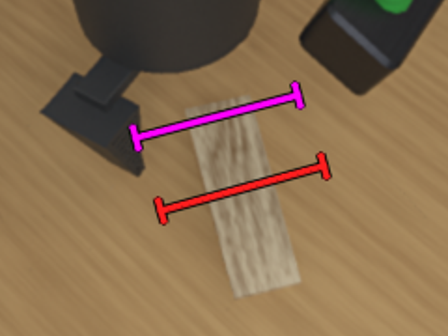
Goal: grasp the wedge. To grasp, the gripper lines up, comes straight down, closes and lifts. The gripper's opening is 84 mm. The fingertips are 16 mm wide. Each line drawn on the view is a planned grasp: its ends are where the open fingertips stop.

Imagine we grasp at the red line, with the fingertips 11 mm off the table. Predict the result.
It's held firmly, and lifts cleanly.
